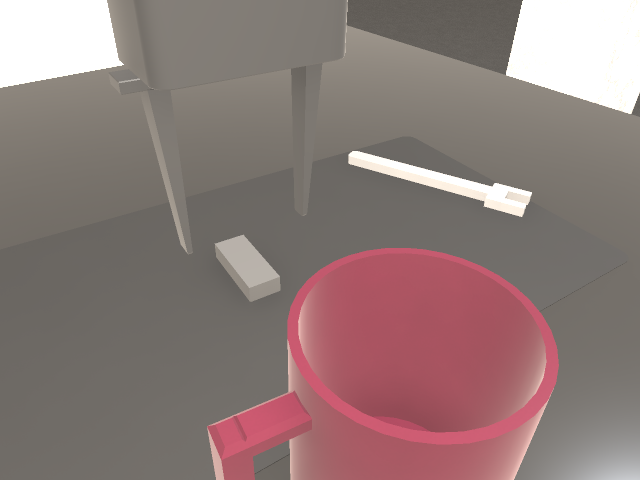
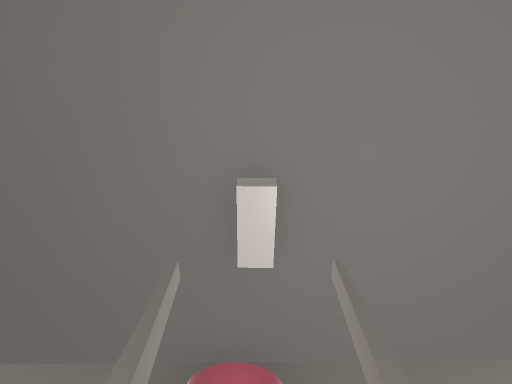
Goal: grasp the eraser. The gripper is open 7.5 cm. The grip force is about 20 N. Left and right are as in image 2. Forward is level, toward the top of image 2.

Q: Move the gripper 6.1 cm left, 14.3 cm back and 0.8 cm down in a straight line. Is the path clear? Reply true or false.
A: false
